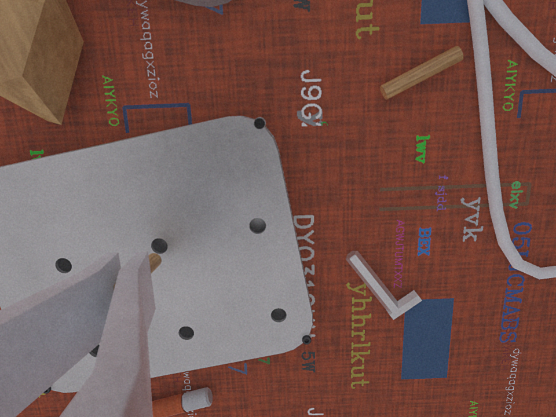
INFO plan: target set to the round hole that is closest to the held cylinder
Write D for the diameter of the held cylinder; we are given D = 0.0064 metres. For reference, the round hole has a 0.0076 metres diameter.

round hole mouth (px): [159, 246]
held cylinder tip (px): [154, 260]
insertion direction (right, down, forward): [-0.01, -0.26, 0.97]
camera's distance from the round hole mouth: 18.3 cm
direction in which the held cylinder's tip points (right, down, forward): [0.00, -0.16, 0.99]
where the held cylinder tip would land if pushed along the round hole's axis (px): [160, 252]

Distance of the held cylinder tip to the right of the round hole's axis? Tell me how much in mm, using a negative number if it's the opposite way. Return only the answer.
0.1

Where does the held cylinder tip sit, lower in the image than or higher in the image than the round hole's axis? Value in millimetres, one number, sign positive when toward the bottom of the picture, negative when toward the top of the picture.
3.2
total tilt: 6°
